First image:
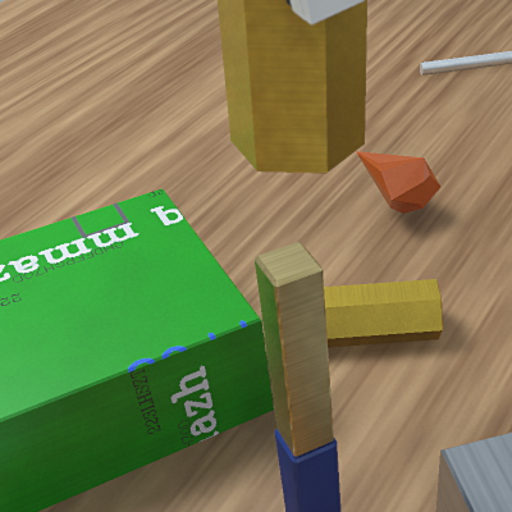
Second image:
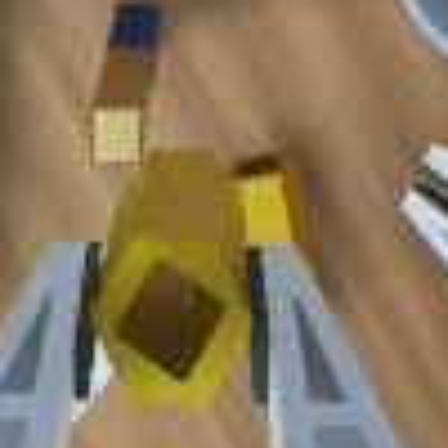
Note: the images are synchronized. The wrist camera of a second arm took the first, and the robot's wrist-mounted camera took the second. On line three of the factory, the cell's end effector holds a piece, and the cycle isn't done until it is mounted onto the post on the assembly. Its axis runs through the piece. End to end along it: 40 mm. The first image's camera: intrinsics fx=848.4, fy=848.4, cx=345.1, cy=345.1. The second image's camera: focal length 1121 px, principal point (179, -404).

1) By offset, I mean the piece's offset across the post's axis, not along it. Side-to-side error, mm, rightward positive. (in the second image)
12 mm

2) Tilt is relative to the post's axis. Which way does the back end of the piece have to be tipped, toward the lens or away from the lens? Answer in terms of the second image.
Away from the lens

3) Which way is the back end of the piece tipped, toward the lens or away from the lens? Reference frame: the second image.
Toward the lens

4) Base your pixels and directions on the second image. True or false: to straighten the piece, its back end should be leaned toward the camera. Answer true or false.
false

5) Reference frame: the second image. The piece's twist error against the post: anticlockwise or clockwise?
The twist error is clockwise.

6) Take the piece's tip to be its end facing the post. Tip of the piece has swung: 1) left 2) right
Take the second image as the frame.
2

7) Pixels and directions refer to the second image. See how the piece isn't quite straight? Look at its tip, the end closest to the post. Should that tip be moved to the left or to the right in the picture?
Left
